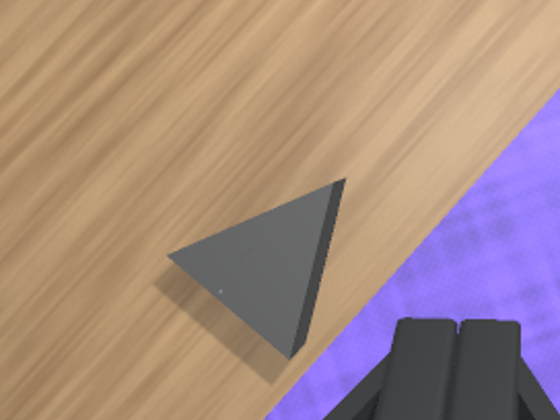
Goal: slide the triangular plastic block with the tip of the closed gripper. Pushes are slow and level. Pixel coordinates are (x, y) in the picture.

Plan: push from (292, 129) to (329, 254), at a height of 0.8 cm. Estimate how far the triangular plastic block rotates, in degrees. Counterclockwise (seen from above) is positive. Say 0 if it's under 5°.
-46
